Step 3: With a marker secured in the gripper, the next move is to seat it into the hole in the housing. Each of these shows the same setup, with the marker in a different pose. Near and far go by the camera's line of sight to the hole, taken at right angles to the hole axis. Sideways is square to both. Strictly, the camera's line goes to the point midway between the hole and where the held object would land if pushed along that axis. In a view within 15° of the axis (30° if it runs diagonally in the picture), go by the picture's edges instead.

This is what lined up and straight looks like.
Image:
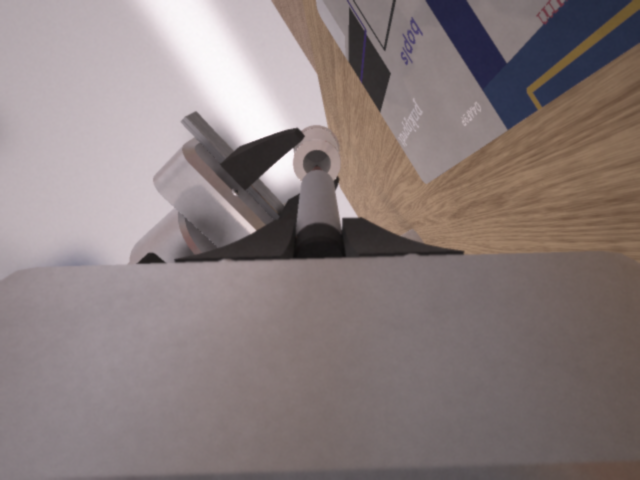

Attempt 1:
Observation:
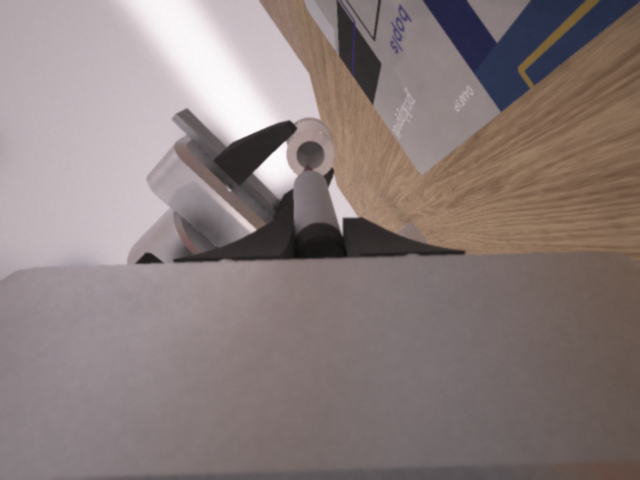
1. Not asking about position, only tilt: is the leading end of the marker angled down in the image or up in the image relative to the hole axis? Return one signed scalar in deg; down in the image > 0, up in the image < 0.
0
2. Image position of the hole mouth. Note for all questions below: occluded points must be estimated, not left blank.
x=310, y=155

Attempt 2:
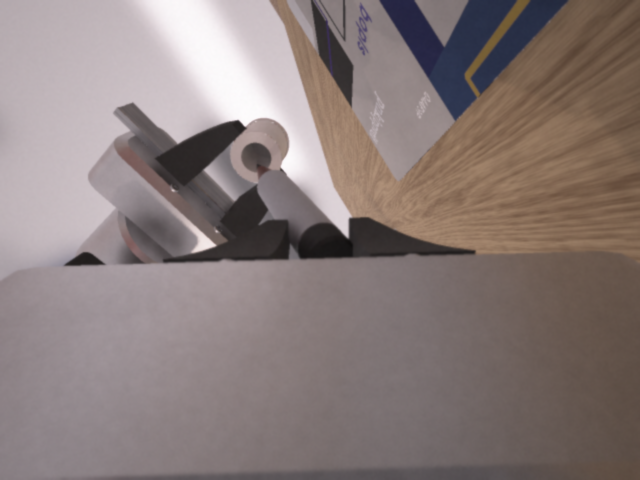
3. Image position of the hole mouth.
x=256, y=157

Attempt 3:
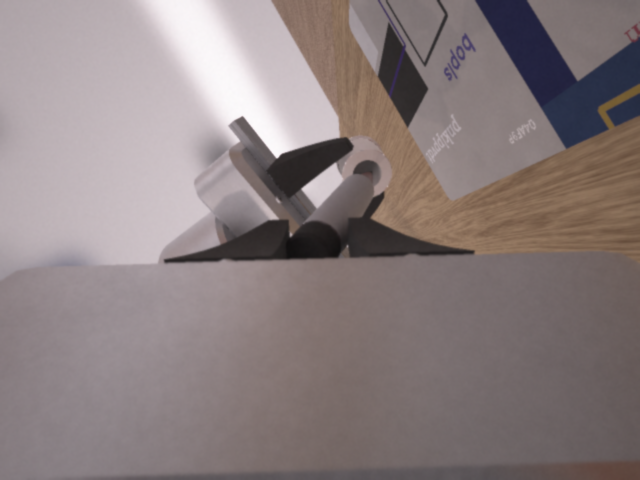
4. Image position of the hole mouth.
x=367, y=174

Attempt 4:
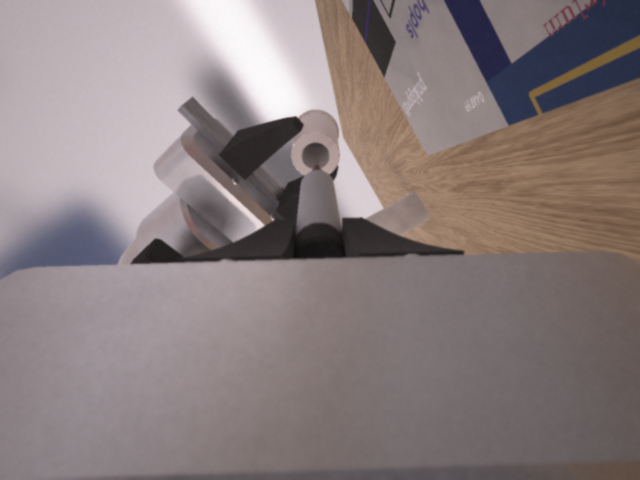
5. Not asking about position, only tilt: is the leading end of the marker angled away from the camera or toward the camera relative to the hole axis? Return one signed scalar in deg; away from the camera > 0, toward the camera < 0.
+9
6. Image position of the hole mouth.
x=315, y=156

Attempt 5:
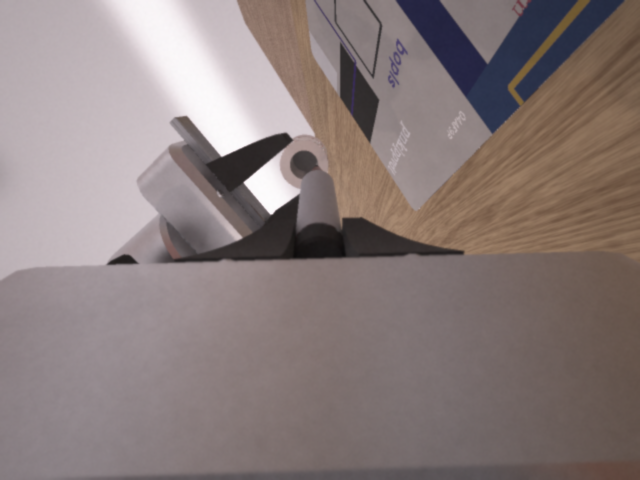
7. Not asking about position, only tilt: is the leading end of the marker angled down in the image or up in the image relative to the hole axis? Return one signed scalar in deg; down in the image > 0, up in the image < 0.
-9
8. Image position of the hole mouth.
x=304, y=165

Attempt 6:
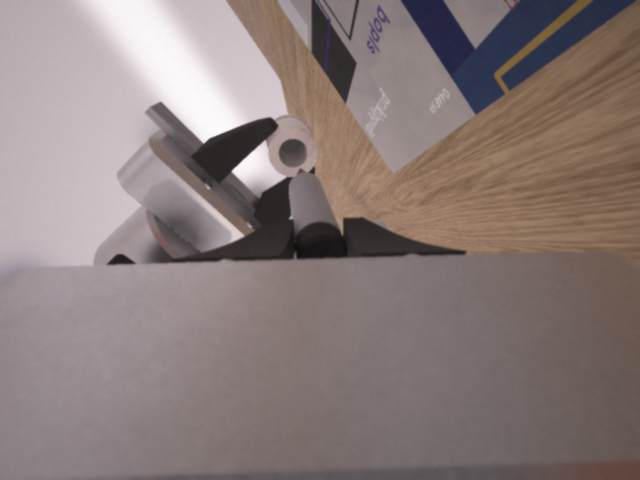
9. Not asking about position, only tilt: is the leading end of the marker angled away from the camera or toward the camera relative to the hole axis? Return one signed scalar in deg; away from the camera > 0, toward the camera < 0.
+2
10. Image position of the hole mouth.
x=293, y=153
